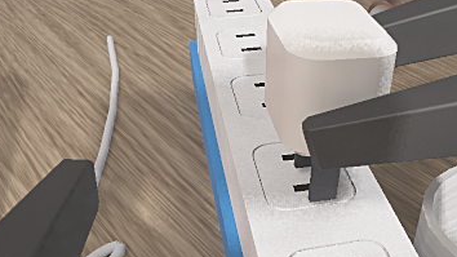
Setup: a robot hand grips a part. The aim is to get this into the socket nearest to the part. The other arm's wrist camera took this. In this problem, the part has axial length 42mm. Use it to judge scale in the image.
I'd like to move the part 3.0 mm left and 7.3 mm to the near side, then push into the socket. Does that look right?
Not yet. That move goes the wrong way. Swing the part's upper end 3 degrees left, pivoting on its tip. Shift the part 3.0 mm left and 7.3 mm to the far side. Then slide it straight in.
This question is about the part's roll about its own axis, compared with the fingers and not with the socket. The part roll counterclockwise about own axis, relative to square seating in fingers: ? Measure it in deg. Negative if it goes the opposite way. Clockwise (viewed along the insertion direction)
12
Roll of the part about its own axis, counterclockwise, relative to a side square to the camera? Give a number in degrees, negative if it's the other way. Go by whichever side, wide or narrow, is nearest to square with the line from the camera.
21
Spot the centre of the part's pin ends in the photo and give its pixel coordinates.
(314, 182)
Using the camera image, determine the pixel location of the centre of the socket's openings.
(302, 171)
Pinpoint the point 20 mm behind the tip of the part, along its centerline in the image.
(322, 111)
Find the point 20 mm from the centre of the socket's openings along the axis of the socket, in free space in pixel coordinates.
(304, 102)
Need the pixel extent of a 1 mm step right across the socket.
4.0
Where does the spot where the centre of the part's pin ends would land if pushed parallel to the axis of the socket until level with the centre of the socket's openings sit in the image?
(313, 190)
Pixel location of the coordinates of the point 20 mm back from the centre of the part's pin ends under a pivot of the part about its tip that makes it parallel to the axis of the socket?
(317, 110)
